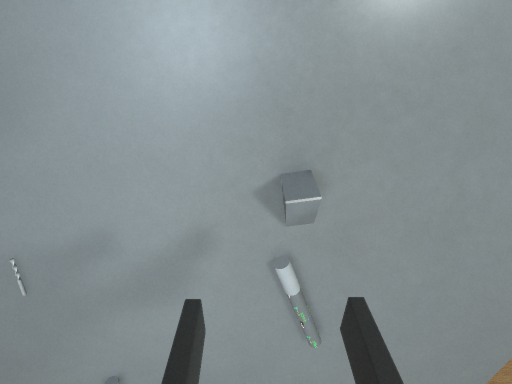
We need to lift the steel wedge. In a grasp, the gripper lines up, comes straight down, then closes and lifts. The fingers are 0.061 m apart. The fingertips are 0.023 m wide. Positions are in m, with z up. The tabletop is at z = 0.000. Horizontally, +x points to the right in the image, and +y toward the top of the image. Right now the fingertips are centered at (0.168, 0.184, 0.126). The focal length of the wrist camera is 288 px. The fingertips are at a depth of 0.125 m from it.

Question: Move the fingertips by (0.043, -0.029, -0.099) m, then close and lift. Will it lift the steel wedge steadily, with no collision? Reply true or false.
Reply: false

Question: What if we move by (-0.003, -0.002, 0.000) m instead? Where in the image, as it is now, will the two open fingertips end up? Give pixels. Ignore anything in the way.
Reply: (196, 319) and (335, 316)

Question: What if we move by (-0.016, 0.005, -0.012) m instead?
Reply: (170, 285) and (303, 284)
